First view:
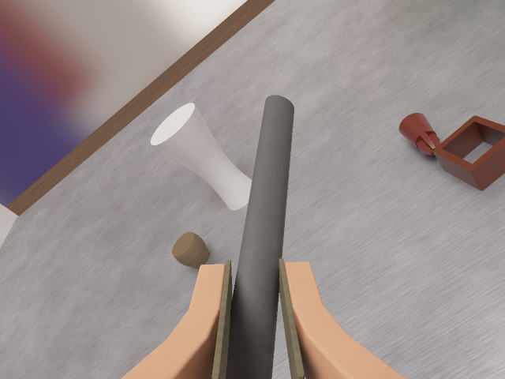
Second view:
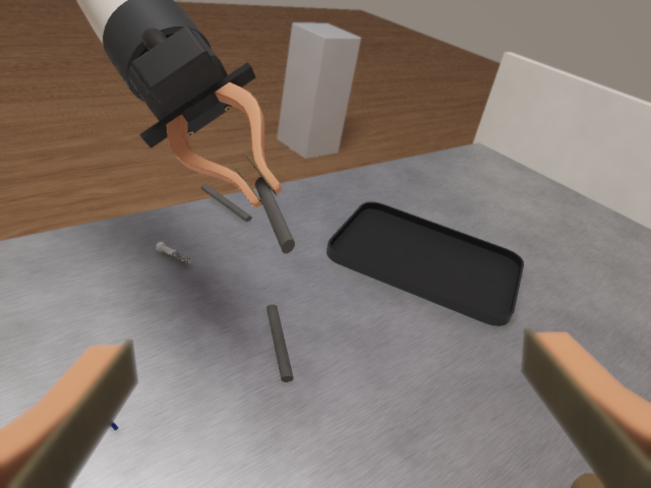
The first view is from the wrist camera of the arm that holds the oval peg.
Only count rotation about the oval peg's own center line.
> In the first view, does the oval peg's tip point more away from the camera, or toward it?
Away
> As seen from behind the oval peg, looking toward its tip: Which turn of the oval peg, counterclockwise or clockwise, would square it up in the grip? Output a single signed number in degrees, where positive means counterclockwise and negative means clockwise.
31.4
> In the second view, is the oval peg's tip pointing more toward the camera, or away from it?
Toward
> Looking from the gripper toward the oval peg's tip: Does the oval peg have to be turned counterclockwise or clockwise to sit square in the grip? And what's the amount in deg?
31.4° counterclockwise
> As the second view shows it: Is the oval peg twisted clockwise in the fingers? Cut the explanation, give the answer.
No
